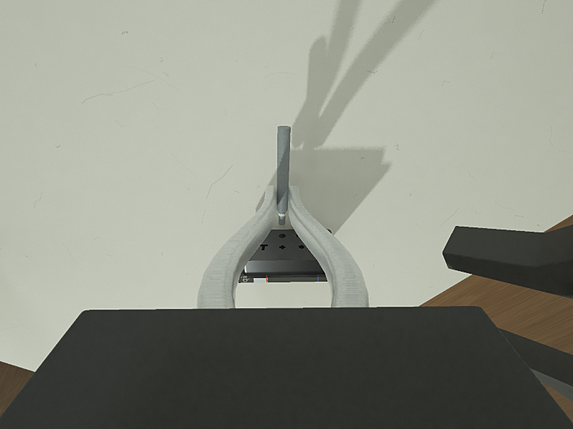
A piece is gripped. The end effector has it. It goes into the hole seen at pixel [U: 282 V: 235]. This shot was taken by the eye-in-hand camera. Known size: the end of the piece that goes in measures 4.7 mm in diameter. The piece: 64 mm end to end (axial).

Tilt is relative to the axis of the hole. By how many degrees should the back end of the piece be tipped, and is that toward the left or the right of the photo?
2°, toward the left.

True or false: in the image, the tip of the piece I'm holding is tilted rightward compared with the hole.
False

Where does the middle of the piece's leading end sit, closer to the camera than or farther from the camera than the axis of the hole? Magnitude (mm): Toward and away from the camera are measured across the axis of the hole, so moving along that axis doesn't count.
9 mm closer

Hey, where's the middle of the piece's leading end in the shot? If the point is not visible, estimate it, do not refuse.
[281, 223]

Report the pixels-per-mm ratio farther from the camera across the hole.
0.8

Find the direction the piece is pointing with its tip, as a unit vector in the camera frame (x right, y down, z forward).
[-0.03, 0.85, 0.53]

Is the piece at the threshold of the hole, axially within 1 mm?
No

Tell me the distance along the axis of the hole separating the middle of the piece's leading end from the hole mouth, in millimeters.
17

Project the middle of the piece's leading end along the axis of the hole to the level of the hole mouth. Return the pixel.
[282, 243]

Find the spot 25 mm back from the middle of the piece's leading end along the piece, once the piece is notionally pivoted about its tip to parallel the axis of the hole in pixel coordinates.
[281, 190]

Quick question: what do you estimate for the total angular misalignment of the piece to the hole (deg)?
2
